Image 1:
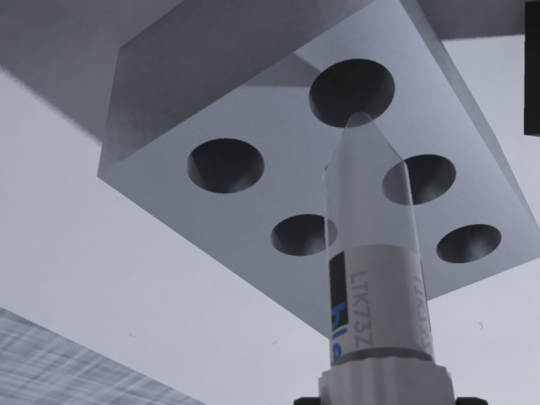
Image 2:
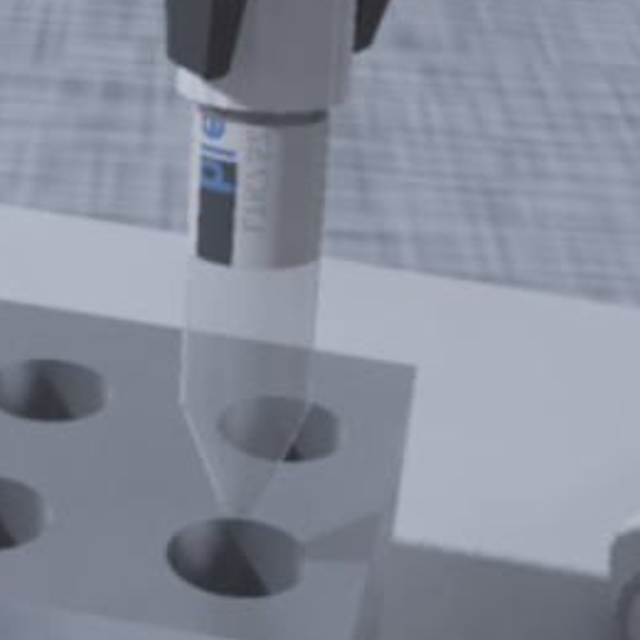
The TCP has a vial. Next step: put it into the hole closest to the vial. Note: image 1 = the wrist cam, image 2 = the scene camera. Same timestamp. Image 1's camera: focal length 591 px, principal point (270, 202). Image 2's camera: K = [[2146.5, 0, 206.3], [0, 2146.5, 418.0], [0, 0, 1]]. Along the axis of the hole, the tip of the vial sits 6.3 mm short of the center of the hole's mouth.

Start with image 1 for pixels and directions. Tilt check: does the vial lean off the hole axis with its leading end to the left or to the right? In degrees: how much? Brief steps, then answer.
Leading end at (359, 118)
30 mm back along its center line: (373, 272)
If it were straight, that would be at (395, 257)
The difference has a component of 24.8 px to the left
At about 7.06 px/mm, that's 24.8 / 7.06 = 3.5 mm
Its back end leans asin(3.5 / 30) = 7° that way, so its leading end points to the right
=> right, 7 deg

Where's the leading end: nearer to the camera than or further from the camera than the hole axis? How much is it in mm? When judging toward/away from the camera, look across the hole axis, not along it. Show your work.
Image 1: leading end at (359, 118), hole at (351, 95)
Image 2: leading end at (238, 509), hole at (237, 557)
Let g be the gap along the axis, d the offset away from image 1's camera, and s the offset to the right in image 1
s ≈ 0.3 mm
In image 1 it looks 4.2 mm out along the axis: 0.64 g + 0.77 d = 4.2
In image 2 it looks -0.4 mm across the axis (right is positive): -0.9 d - 0.43 s = -0.4
Solving: g = 6.2 mm, d = 0.3 mm
=> further, 0.3 mm

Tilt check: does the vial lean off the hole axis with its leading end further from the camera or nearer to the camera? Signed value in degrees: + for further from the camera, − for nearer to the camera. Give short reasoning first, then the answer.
If it were straight, the vial would be seen about 42° from end-on
It's seen about 48° from end-on
Its back end leans 48 - 42 = 6° further from the camera, so its leading end points nearer to the camera
=> -6
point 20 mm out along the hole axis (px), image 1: (371, 174)
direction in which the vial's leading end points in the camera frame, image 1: [0.02, -0.83, 0.56]
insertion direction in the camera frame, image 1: [-0.07, -0.75, 0.66]
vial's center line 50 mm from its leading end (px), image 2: (265, 49)
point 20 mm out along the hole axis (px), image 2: (253, 398)
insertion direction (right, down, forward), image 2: [-0.08, 0.86, 0.50]
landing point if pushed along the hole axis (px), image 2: (233, 557)
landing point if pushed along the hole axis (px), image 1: (353, 95)
